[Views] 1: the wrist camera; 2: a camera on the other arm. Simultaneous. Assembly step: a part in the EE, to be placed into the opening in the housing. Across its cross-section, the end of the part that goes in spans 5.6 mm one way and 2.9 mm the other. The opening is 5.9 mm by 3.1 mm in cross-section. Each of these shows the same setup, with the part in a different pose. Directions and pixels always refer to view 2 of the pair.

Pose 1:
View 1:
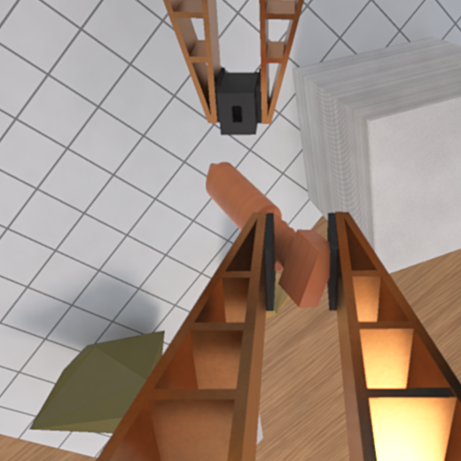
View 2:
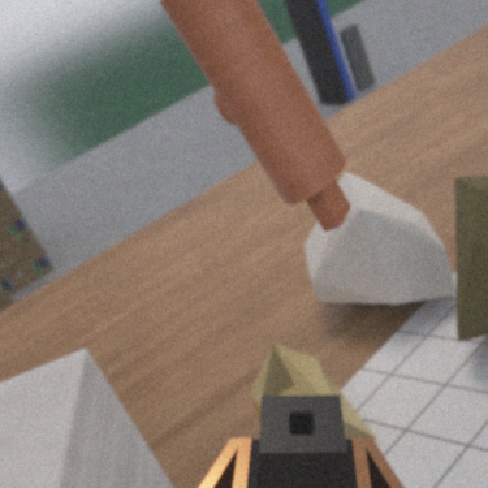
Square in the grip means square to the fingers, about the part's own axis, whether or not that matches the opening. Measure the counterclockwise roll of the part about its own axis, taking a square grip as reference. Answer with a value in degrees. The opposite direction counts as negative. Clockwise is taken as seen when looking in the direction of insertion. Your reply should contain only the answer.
-22
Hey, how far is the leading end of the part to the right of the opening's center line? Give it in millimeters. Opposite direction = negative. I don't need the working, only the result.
4.6
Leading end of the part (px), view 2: (338, 219)

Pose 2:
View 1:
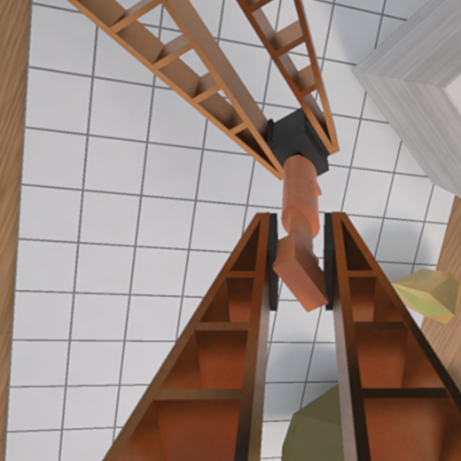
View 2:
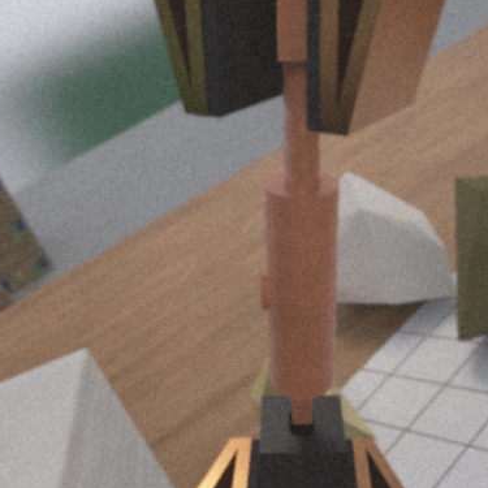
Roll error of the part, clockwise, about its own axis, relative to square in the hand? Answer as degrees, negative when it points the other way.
-30
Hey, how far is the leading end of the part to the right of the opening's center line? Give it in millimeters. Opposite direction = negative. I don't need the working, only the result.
0.0
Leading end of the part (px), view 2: (301, 413)

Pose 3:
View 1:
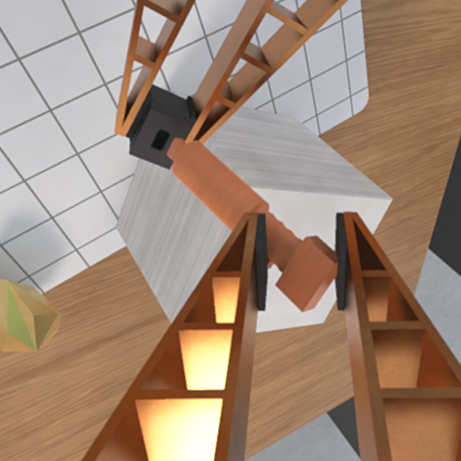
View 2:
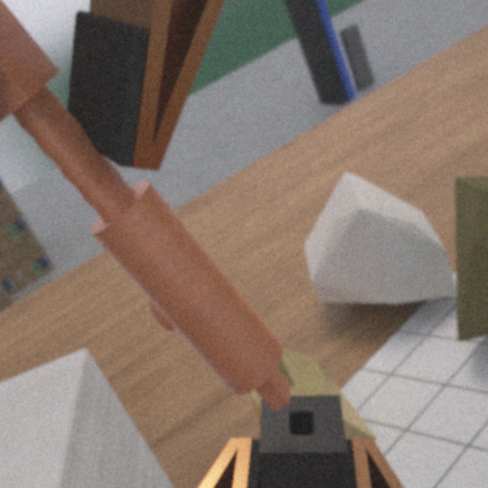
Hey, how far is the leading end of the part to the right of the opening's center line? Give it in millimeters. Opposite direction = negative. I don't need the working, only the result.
-2.8
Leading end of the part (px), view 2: (282, 397)

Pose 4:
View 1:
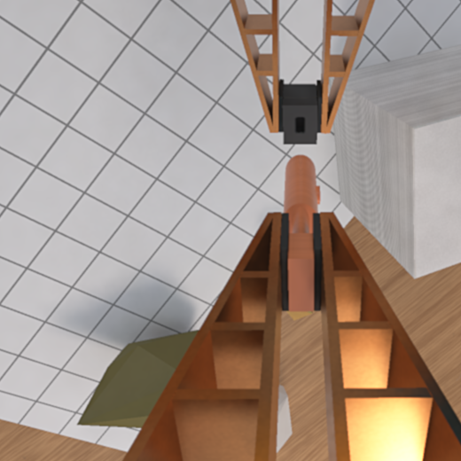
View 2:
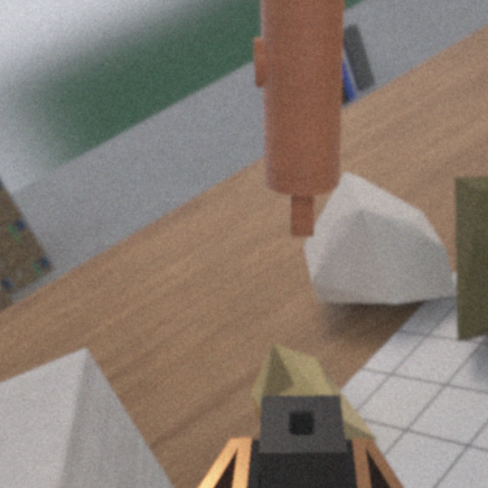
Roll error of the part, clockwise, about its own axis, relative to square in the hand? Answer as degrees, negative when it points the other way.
0
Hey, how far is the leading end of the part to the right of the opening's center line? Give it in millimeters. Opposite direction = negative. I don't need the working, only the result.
0.0
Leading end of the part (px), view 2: (302, 229)
